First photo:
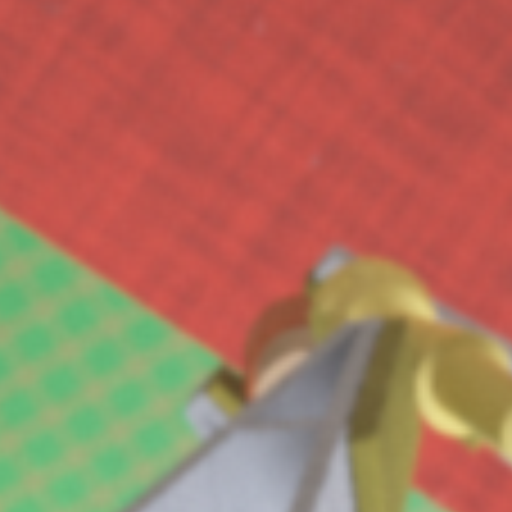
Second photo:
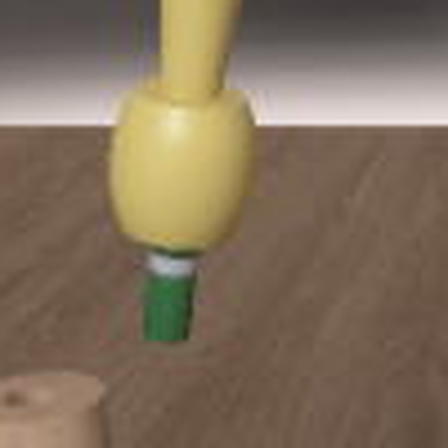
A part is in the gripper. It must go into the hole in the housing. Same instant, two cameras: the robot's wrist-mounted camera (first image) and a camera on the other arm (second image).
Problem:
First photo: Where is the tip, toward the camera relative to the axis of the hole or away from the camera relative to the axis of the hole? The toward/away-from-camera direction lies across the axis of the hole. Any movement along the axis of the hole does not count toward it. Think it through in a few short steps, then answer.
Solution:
The first photo: tip at [332, 291], hole at [308, 403]
The second photo: tip at [166, 334], hole at [31, 396]
Let g be the gap along the axis, d the offset away from the first photo's camera, and s the offset to the right in the first photo
s ≈ 4.6 mm
In the first photo it looks -12.9 mm out along the axis: 0.31 g + 0.95 d - 0.03 s = -12.9
In the second photo it looks 4.0 mm out along the axis: 0.95 g - 0.23 d - 0.22 s = 4.0
Solving: g = 1.9 mm, d = -14.0 mm
So: toward

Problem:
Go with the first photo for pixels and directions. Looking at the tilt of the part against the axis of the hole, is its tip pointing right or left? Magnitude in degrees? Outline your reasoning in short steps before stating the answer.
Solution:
Tip at [332, 291]
50 mm back along its center line: [477, 391]
If it were straight, that would be at [355, 426]
The difference has a component of 126.0 px right
At about 11.0 px/mm, that's 126.0 / 11.0 = 11.5 mm
Its rear end leans asin(11.5 / 50) = 13° that way, so its tip points left
So: left, 13°

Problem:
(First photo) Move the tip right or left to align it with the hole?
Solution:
left

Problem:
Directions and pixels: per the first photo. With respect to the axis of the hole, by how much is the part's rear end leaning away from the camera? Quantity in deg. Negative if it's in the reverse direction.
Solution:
-1
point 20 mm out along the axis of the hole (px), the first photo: [312, 460]
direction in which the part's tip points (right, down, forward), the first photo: [-0.35, -0.08, 0.93]
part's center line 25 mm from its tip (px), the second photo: [193, 70]
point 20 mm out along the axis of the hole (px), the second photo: [2, 174]
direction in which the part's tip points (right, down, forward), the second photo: [-0.07, 0.92, 0.38]
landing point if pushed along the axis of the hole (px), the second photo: [168, 354]
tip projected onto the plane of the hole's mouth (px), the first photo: [331, 287]

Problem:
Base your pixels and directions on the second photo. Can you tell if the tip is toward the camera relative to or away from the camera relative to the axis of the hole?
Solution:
away

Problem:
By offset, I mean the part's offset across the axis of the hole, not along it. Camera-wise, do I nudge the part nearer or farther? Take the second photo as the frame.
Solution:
nearer
